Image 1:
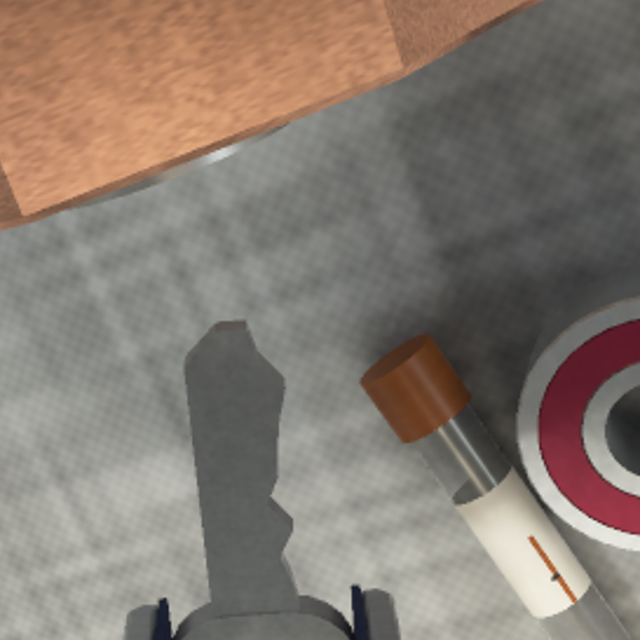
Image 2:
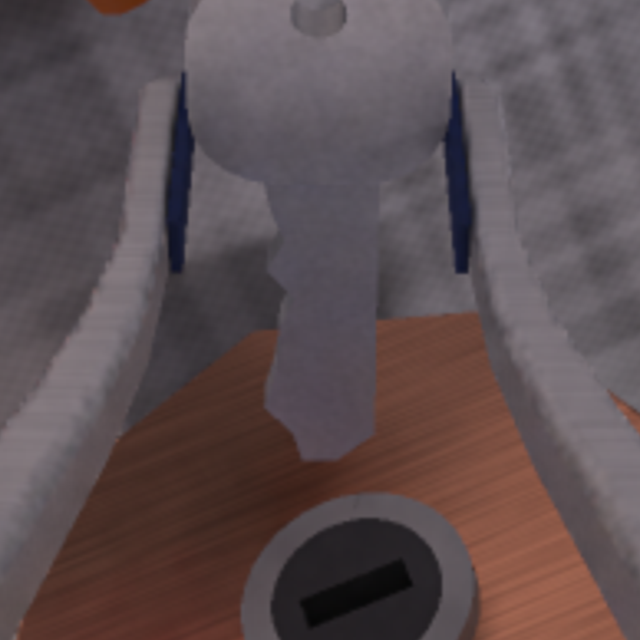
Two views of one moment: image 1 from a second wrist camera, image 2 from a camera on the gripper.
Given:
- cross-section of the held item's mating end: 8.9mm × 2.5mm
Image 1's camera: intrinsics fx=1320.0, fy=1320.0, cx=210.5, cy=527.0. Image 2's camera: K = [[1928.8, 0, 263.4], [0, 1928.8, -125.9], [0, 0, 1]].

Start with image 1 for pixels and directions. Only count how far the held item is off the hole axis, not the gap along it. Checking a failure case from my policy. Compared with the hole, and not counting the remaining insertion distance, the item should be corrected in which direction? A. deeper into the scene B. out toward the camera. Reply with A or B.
B
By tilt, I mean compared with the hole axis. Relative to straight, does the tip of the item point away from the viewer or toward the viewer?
toward
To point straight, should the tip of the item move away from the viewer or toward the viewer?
away
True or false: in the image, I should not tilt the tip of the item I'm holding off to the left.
False
